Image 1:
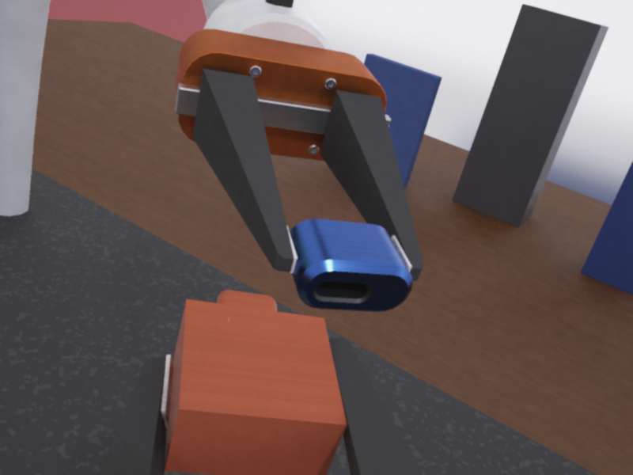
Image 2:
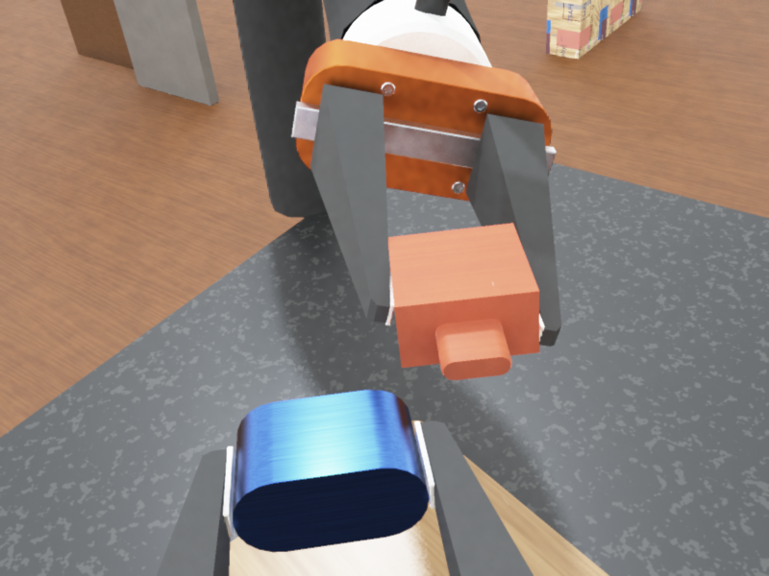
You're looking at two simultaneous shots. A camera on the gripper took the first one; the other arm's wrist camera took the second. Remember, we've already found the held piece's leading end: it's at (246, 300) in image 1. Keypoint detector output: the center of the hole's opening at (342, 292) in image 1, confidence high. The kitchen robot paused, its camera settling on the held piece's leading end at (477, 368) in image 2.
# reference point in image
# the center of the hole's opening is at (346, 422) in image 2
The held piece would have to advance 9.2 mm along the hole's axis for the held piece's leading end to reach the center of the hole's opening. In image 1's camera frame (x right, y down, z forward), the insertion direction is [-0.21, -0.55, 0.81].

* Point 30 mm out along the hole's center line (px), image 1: (371, 366)
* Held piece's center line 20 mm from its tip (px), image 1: (249, 352)
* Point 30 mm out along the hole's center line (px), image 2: (336, 340)
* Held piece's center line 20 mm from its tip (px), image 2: (465, 317)
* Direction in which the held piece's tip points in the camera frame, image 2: [0.04, 0.53, -0.85]
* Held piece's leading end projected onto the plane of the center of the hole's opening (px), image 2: (486, 395)
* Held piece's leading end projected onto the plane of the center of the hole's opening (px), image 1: (242, 279)
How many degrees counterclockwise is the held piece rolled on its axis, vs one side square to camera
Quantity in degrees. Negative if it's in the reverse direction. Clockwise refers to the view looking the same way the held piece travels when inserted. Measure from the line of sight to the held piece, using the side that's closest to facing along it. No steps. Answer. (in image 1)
-15
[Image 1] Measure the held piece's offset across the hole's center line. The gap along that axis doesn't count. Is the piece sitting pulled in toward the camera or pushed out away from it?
Pulled in toward the camera, 14.6 mm.
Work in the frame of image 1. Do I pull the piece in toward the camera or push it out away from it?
Push it out away from the camera, 14.6 mm.
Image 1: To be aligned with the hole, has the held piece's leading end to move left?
No
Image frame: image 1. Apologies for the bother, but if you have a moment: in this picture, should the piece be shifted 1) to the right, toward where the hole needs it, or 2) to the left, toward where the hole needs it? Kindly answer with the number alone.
1
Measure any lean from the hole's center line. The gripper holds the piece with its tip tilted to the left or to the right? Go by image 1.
The tip is tilted to the right.
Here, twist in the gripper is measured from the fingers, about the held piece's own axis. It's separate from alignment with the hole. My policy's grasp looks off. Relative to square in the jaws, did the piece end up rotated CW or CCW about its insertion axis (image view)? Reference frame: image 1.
CW
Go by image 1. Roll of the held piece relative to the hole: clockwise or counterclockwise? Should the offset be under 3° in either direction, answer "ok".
ok
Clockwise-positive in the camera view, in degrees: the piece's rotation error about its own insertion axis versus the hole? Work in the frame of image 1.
2°
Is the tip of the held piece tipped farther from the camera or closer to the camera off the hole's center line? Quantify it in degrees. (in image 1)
3° farther
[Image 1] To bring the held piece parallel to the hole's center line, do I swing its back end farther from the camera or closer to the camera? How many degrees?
3° farther
